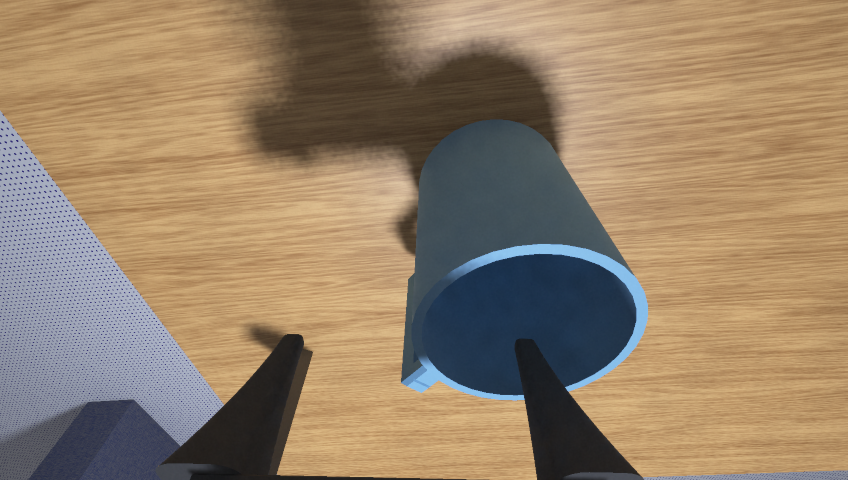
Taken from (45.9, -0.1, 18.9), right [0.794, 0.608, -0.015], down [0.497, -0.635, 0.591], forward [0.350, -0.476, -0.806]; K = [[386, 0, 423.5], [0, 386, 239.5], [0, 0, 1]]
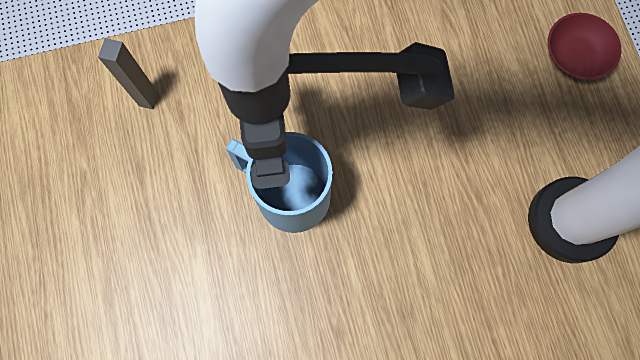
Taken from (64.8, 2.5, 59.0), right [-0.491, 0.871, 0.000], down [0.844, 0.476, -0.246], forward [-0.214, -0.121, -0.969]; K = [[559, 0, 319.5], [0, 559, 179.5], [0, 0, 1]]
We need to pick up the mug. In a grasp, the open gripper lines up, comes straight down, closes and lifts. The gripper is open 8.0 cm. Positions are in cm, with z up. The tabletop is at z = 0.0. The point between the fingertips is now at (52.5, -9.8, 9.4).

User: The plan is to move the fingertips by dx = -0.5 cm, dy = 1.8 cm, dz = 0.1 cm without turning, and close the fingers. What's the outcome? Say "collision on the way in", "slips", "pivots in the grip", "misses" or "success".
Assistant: success
